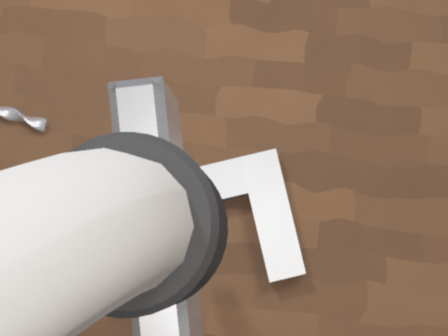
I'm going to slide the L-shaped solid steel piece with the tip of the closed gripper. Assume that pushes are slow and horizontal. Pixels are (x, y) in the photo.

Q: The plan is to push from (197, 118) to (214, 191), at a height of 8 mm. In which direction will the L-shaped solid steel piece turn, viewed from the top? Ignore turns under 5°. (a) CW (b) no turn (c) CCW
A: c

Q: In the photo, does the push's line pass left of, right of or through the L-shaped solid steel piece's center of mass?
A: Left of it

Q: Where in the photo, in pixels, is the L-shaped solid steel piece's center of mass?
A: (258, 206)
